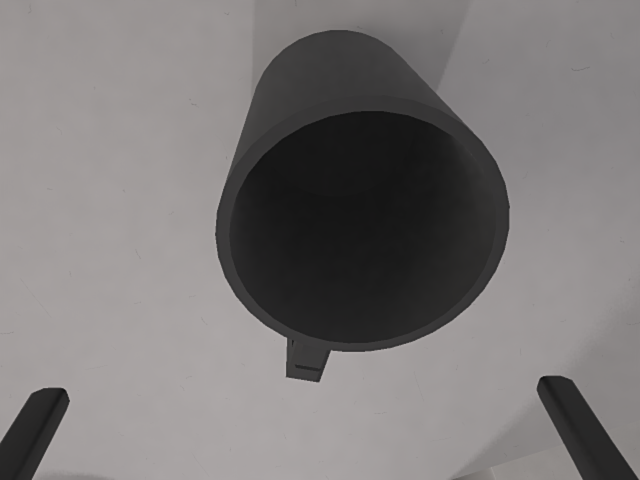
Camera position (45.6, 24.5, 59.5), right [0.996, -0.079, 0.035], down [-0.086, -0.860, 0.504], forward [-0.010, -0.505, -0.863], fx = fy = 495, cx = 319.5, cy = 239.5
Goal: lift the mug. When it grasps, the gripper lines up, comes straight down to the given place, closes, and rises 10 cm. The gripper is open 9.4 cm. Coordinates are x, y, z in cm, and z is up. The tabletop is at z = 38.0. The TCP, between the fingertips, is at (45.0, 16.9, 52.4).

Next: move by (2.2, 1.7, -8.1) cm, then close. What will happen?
It's held firmly, and lifts cleanly.
